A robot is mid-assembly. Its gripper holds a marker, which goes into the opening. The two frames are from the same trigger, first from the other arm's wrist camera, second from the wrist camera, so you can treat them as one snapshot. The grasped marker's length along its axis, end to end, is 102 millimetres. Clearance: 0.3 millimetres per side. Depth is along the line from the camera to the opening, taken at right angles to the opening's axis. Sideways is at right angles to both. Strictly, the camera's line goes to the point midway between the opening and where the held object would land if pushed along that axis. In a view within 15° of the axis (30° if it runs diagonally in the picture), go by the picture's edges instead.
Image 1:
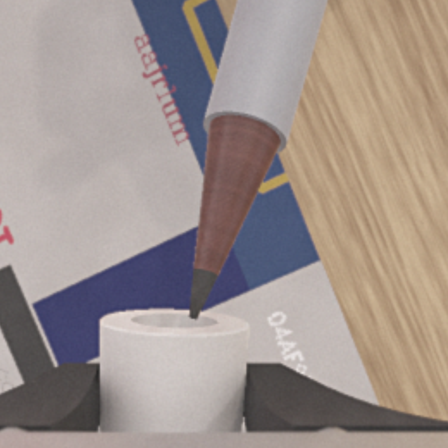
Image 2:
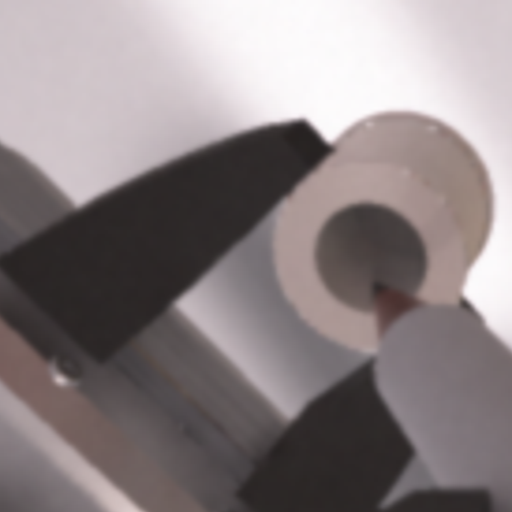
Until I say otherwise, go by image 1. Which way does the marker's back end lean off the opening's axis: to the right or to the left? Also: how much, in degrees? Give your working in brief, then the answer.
Leading end at [192, 318]
50 mm back along its center line: [267, 54]
If it were straight, that would be at [205, 5]
The difference has a component of 69.7 px to the right
At about 5.86 px/mm, that's 69.7 / 5.86 = 11.9 mm
Its back end leans asin(11.9 / 50) = 14° that way, so its leading end points to the left
So: Right, 14°
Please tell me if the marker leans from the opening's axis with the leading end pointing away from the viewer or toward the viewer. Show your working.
If it were straight, the marker would be seen about 81° from end-on
It's seen about 97° from end-on
Its back end leans 97 - 81 = 16° away from the viewer, so its leading end points toward the viewer
So: Toward
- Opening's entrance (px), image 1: [174, 320]
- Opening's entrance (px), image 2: [371, 259]
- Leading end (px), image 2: [376, 287]
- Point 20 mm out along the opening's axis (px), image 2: [347, 297]
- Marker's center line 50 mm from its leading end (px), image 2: [472, 408]
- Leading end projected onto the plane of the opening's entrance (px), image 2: [377, 286]
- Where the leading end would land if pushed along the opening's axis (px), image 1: [192, 322]
